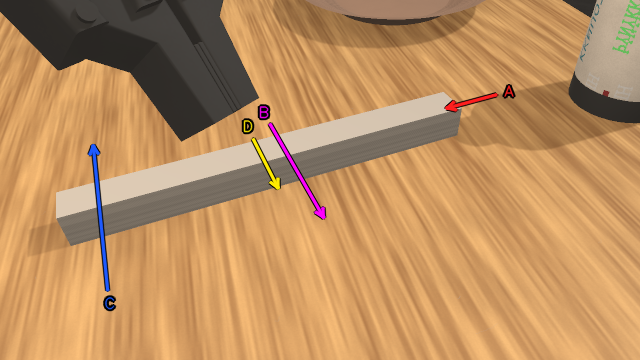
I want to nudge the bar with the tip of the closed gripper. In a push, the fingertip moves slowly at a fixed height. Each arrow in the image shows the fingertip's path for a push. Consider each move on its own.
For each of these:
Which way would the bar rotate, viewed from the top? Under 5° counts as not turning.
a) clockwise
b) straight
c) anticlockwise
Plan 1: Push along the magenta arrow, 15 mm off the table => a
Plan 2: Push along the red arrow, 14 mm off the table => b
